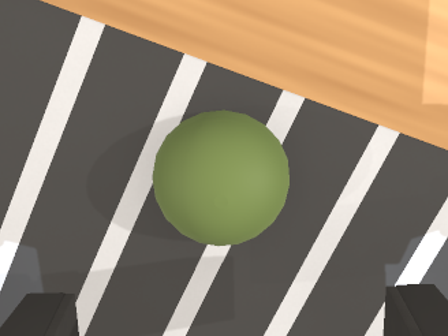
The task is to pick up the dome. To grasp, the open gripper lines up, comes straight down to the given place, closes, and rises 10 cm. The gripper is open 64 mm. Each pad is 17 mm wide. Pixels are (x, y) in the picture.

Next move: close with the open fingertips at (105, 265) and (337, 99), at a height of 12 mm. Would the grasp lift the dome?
No
